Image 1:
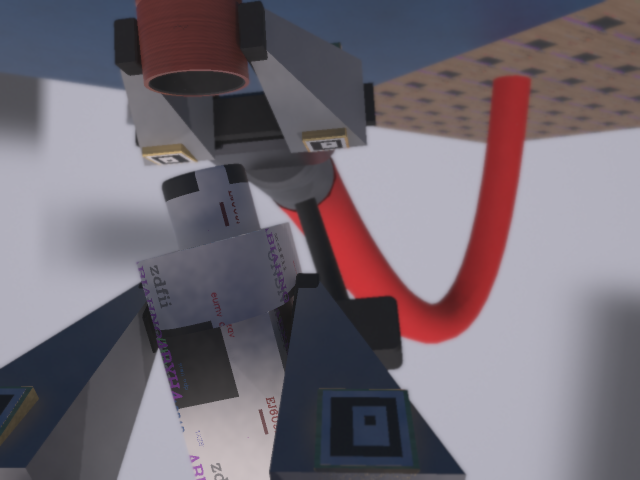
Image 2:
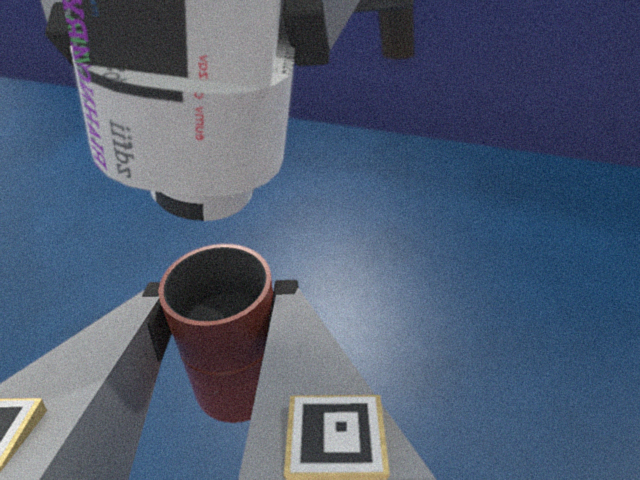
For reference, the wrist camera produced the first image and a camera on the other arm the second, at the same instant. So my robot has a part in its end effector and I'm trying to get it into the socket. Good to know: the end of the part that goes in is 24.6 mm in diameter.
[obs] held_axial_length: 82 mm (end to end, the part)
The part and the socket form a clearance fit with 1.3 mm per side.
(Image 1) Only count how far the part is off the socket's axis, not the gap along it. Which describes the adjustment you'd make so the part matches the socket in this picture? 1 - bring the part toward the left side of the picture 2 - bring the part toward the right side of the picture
2
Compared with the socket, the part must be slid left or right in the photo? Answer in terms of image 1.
Right
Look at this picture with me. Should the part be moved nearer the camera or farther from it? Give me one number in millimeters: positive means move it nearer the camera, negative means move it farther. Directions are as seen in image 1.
-5 mm
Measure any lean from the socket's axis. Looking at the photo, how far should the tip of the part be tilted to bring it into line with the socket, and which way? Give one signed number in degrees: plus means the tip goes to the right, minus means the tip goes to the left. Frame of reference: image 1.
9°
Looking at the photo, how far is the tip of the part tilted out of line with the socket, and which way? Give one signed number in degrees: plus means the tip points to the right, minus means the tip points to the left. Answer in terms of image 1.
-9°
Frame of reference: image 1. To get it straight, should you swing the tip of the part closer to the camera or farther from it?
closer
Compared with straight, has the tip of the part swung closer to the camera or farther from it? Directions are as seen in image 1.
farther
